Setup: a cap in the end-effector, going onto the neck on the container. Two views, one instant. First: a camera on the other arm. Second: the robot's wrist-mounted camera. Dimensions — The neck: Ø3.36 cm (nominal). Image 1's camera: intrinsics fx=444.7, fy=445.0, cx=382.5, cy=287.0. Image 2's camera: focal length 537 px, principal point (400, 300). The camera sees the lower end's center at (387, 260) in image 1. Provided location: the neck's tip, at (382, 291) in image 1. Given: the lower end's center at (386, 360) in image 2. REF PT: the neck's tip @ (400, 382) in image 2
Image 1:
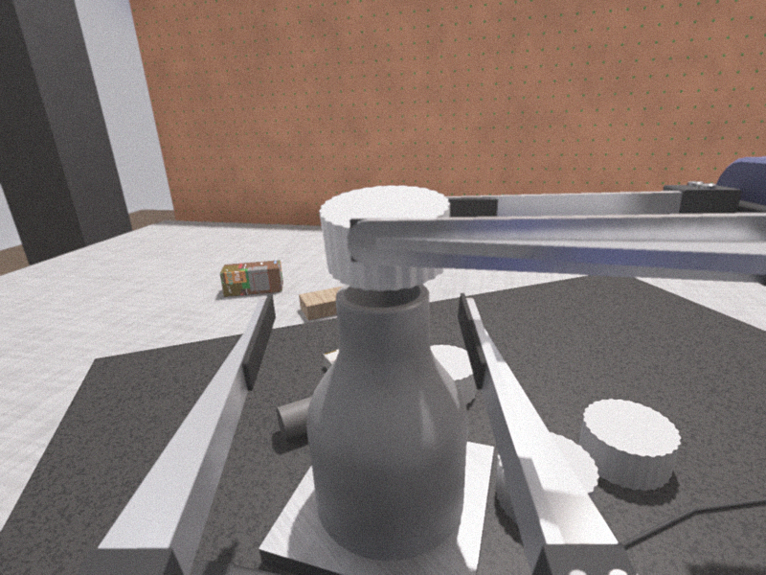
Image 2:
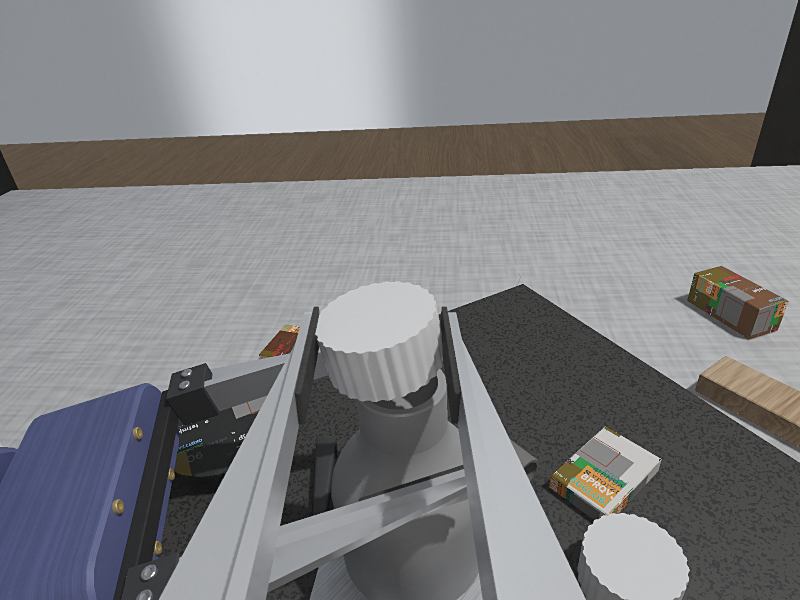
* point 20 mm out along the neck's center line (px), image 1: (380, 237)
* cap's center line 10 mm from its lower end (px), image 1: (385, 233)
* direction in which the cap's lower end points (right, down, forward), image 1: [0.06, 0.87, 0.49]
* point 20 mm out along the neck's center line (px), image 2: (396, 338)
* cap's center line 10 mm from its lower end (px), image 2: (380, 337)
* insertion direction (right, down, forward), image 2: [0.06, 0.85, 0.53]
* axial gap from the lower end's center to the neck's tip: 13.0 mm
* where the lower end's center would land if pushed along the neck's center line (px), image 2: (389, 389)
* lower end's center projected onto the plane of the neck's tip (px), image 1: (388, 296)

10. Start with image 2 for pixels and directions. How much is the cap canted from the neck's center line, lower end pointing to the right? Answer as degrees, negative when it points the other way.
7

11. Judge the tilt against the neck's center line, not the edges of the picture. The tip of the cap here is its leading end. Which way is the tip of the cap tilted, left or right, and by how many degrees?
Right, 7 degrees

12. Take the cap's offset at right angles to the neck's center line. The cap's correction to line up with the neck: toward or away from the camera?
Away

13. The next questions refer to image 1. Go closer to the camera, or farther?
Farther.

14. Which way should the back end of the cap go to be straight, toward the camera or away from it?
Away from the camera, by 7°.

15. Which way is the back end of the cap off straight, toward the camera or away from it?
Toward the camera, by 7°.
